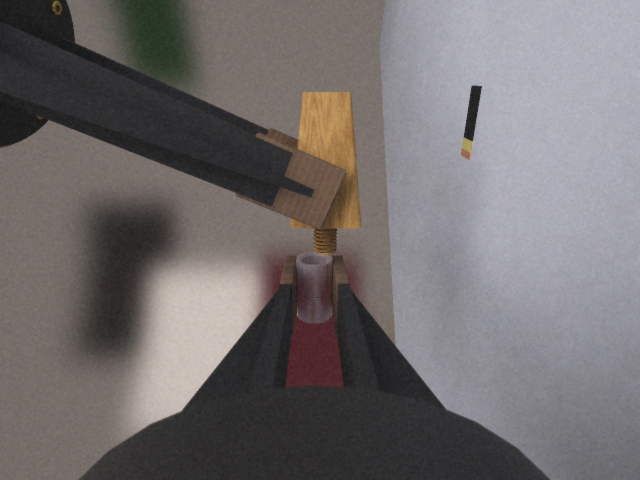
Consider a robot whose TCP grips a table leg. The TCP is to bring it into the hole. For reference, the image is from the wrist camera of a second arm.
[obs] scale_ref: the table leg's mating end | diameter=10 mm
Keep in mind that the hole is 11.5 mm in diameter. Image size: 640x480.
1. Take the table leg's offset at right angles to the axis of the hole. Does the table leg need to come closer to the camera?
No.

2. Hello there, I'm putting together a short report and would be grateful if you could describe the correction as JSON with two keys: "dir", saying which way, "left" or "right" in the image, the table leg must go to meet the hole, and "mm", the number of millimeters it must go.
{"dir": "left", "mm": 4.6}

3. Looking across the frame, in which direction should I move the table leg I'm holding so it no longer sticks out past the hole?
To the left.

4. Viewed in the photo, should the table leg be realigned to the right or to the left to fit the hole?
Left

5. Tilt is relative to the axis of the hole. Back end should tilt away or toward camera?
toward

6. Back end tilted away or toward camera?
away
